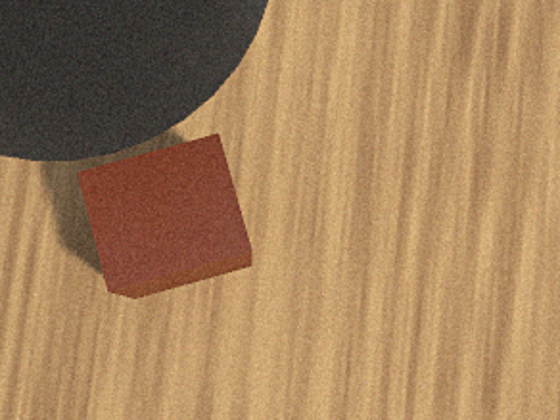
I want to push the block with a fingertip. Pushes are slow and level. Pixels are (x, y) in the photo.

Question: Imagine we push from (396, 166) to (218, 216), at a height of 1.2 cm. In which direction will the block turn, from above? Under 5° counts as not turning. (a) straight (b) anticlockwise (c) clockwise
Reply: a
